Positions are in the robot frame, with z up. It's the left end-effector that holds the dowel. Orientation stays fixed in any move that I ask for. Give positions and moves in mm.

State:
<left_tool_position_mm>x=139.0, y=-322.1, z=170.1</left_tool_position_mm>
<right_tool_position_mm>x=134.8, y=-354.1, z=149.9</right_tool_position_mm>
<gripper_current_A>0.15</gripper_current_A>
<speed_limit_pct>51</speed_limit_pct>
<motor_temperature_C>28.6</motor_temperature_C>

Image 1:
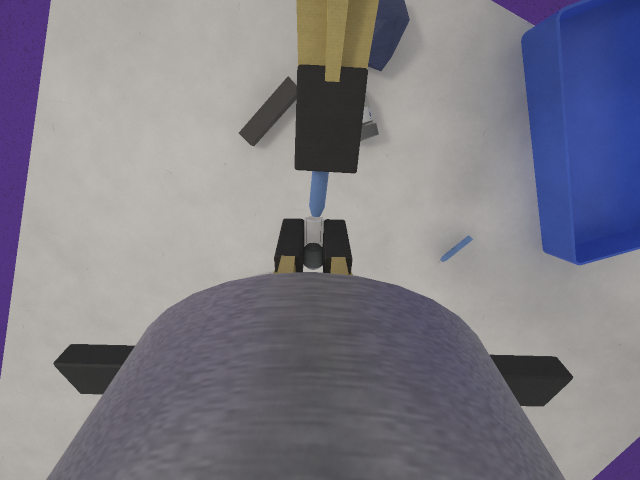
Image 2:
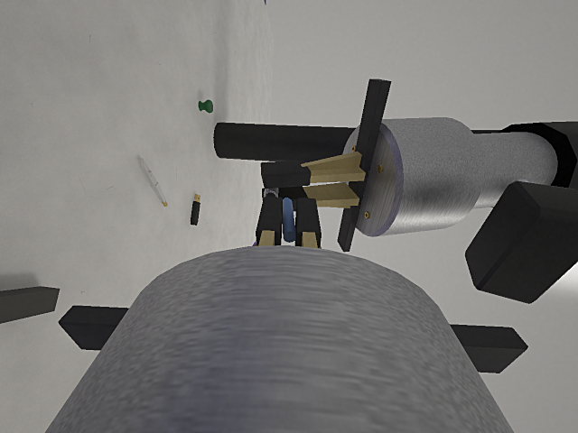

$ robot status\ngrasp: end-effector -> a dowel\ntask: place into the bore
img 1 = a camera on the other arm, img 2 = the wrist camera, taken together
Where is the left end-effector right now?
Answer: x=139.0, y=-322.1, z=170.1

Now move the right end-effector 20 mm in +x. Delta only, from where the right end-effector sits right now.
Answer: x=20.0, y=0.0, z=0.0
